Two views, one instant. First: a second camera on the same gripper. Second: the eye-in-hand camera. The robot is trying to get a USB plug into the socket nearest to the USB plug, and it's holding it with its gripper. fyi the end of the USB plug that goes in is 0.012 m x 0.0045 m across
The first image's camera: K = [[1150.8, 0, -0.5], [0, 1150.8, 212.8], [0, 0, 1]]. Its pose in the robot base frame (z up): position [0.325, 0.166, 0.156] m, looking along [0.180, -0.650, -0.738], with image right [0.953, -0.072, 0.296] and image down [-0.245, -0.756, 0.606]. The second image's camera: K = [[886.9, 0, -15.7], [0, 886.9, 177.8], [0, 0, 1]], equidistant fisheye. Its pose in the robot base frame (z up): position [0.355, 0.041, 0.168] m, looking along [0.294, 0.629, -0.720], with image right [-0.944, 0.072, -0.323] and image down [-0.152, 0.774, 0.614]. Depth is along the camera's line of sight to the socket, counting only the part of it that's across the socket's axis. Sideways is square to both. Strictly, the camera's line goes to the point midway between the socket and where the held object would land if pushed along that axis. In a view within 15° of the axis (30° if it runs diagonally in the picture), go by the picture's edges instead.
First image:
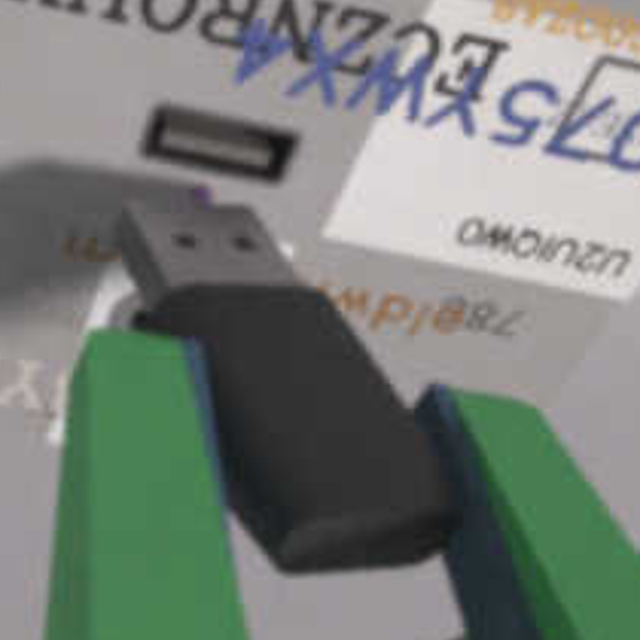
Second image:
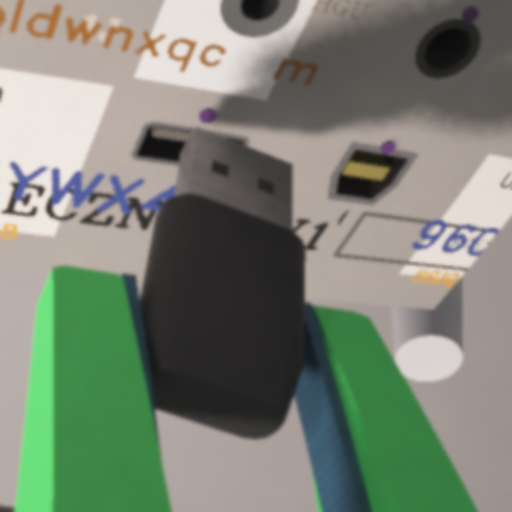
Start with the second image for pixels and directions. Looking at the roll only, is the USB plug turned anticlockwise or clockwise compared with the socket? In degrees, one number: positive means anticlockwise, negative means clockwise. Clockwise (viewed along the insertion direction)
-1

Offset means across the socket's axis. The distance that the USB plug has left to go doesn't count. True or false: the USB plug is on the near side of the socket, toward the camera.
True

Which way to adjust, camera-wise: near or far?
Far.

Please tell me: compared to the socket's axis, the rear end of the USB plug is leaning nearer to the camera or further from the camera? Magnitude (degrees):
nearer, 10 degrees

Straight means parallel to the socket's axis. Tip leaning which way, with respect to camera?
Away from the camera.

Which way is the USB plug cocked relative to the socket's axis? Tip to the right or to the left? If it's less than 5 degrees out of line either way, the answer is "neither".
right
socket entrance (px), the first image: (219, 145)
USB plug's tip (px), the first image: (181, 221)
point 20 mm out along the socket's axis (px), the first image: (247, 289)
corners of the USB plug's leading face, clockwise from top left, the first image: (124, 196), (252, 203), (234, 244), (108, 240)
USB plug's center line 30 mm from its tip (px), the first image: (345, 502)
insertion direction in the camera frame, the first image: [0.06, -0.57, 0.82]
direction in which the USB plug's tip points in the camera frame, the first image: [-0.23, -0.60, 0.76]
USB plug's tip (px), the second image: (237, 158)
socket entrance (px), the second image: (191, 148)
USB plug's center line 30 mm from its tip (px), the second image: (216, 376)
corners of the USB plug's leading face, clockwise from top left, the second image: (195, 124), (294, 163), (276, 190), (179, 153)
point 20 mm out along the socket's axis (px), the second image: (227, 282)
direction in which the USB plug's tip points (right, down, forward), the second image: [0.26, -0.64, 0.72]
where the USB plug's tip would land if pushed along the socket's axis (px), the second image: (225, 122)
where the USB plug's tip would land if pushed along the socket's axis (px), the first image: (176, 182)

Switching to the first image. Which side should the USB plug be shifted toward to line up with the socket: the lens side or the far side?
the lens side
